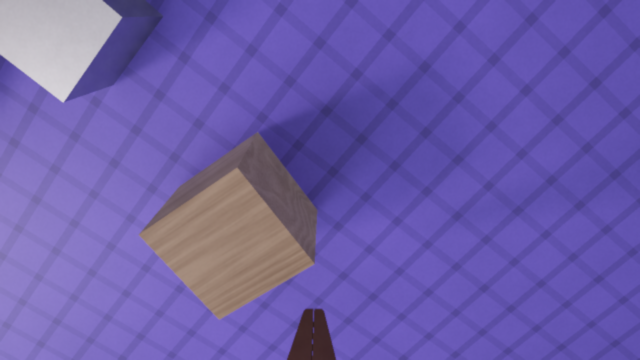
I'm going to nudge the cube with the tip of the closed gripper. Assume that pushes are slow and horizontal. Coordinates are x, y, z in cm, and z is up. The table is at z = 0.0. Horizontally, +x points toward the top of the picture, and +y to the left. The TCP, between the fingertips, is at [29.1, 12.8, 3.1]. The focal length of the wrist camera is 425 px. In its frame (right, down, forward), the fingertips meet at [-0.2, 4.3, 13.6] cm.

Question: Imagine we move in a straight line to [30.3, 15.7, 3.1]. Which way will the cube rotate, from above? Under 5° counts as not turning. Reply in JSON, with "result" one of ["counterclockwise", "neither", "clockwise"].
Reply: {"result": "clockwise"}

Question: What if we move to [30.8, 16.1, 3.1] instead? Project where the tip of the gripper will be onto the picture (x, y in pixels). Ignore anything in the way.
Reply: [206, 268]
